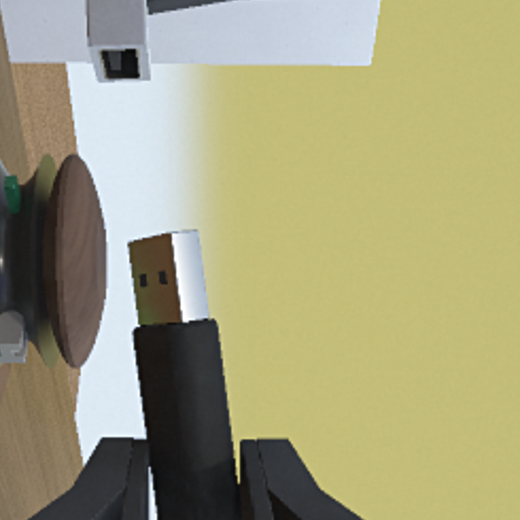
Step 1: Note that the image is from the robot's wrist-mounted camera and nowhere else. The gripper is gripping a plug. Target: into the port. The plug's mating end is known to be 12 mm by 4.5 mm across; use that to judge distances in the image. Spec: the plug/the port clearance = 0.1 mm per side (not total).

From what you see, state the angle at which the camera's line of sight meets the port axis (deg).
71.5
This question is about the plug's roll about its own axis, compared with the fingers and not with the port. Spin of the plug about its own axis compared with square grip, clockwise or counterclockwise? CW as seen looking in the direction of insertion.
Clockwise
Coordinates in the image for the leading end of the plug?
(161, 235)
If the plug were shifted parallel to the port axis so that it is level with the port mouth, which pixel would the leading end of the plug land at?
(152, 56)
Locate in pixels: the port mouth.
(121, 64)
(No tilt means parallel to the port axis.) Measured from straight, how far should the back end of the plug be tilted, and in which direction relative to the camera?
5.4°, toward the camera
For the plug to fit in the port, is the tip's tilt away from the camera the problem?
No
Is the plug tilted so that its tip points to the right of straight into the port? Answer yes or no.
no
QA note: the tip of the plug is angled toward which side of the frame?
Left
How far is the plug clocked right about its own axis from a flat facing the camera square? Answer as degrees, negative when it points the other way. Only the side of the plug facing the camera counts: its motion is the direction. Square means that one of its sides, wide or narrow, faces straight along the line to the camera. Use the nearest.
+30.9
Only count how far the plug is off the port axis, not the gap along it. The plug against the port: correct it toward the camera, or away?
away
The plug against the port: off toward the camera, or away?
toward the camera
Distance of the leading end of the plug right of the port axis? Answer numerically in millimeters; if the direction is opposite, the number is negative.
+4.3
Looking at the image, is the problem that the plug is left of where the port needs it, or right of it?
It's right of it.
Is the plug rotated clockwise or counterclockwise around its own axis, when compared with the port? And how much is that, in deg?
31.2 deg clockwise
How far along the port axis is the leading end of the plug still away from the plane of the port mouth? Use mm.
24.3 mm
